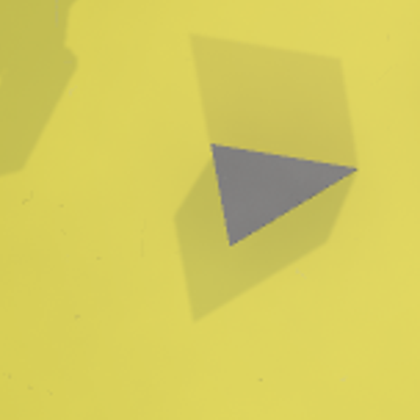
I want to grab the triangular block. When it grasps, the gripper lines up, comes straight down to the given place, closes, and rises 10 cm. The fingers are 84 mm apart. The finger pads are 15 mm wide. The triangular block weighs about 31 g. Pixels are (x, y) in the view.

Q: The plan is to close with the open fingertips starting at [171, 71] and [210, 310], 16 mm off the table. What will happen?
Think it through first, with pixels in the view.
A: Way in: clear.
Between the pads: nothing. They close 3 mm to the side of it.
Answer: The fingers miss it, and close on air.
